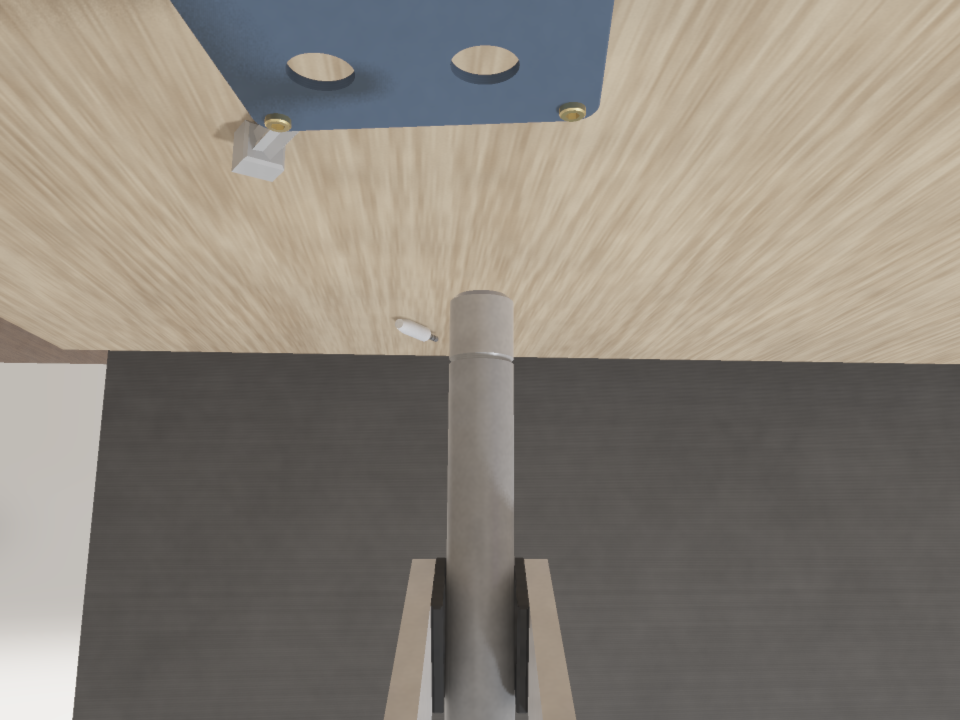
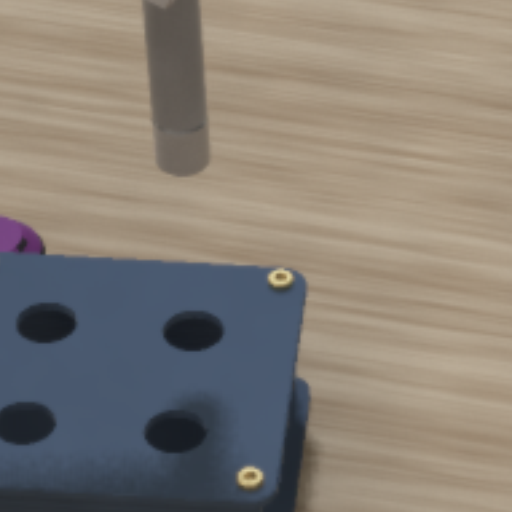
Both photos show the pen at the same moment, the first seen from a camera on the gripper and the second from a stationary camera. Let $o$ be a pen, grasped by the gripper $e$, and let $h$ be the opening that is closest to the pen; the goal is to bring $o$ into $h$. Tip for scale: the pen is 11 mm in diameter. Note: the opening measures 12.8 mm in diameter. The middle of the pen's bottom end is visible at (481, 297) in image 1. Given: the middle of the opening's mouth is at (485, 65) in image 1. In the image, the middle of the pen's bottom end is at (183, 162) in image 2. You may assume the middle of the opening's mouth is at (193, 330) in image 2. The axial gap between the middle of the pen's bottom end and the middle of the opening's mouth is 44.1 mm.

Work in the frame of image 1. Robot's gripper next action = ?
It's lined up and straight, so guide it straight in.
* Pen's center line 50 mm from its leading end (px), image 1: (480, 597)
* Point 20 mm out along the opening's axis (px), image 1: (485, 166)
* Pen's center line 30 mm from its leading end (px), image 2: (173, 36)
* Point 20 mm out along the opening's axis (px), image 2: (188, 255)
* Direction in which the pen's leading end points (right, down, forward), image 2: [-0.02, 0.63, 0.78]
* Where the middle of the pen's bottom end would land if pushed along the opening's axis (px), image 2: (195, 333)
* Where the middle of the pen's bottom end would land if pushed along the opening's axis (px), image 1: (481, 67)
